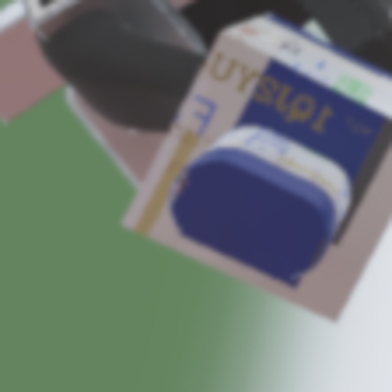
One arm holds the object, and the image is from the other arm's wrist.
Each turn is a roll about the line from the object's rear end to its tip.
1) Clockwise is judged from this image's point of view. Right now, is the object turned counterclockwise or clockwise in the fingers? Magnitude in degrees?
counterclockwise, 27.1°
